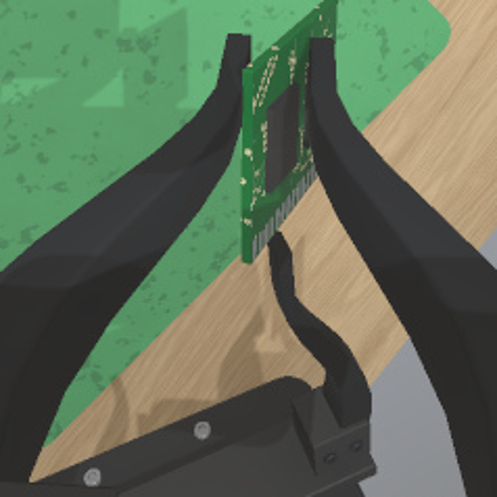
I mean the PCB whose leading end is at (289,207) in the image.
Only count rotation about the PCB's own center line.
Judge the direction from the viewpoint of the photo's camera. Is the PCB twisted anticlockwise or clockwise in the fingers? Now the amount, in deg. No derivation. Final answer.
23 deg clockwise

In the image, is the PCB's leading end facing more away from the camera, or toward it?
Away

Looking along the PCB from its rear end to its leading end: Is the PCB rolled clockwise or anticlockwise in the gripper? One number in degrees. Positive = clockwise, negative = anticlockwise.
+23

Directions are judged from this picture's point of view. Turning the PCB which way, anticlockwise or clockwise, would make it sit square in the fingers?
Anticlockwise
